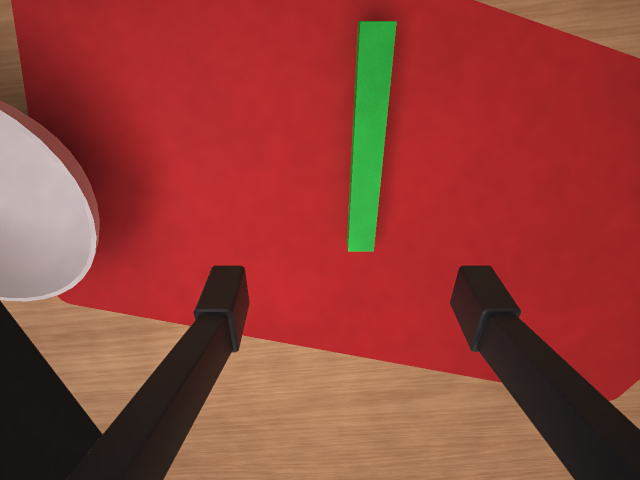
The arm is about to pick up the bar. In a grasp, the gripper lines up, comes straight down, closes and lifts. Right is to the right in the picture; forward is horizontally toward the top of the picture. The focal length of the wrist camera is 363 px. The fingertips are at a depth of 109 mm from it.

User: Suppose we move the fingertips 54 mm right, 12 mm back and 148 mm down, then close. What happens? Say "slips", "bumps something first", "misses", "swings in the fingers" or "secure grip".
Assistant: bumps something first

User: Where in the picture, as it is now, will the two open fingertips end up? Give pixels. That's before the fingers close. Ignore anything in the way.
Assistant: (367, 154) and (461, 154)

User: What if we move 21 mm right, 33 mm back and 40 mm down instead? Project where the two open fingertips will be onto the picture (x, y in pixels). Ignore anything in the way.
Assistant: (318, 284) and (458, 284)

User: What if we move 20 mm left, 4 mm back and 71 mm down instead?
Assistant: (230, 195) and (361, 195)
